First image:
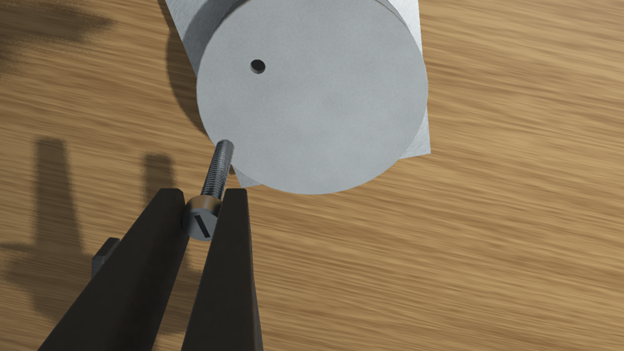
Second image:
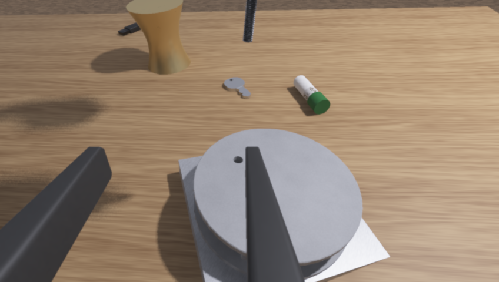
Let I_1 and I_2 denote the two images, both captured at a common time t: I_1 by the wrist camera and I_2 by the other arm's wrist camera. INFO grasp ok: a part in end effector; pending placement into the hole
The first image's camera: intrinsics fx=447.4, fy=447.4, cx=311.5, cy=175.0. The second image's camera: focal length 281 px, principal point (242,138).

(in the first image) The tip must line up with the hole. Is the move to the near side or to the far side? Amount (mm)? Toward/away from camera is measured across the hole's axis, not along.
far side, 8 mm
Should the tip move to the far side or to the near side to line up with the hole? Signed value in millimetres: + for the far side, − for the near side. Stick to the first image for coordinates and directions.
+8
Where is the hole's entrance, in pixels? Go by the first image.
(257,66)
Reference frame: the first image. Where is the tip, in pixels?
(225,146)
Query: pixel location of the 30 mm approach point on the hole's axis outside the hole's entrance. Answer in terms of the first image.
(249,99)
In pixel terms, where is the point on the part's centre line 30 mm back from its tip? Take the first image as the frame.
(203,222)
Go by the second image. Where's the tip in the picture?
(247,40)
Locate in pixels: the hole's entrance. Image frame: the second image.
(238,159)
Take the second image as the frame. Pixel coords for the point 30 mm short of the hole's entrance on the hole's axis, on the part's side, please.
(242,122)
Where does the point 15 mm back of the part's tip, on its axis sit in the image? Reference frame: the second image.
(250,8)
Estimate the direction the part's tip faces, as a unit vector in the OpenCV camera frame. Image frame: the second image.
[-0.09, 0.75, 0.65]
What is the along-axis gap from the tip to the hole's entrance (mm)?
74 mm
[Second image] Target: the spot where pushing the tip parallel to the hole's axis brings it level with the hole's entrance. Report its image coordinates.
(236,150)
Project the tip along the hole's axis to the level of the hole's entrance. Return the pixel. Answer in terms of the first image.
(254,47)
